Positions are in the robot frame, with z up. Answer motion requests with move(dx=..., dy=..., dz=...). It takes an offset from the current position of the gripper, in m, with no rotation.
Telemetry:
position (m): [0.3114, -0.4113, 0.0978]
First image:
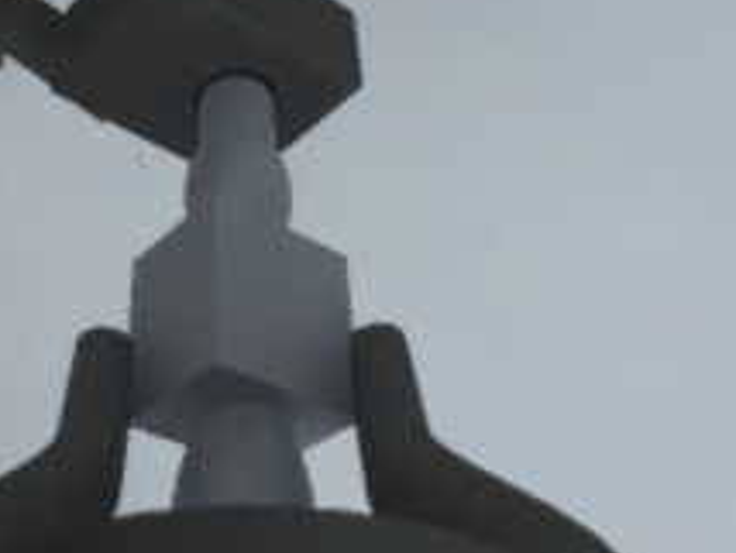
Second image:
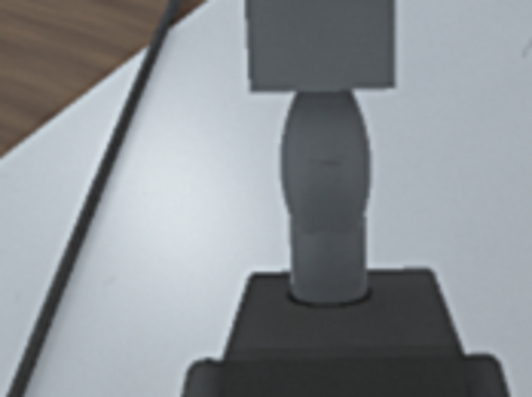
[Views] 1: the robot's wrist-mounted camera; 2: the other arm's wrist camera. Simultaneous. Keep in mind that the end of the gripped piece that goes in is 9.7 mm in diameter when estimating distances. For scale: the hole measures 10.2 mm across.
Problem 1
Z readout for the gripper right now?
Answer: 0.0978 m
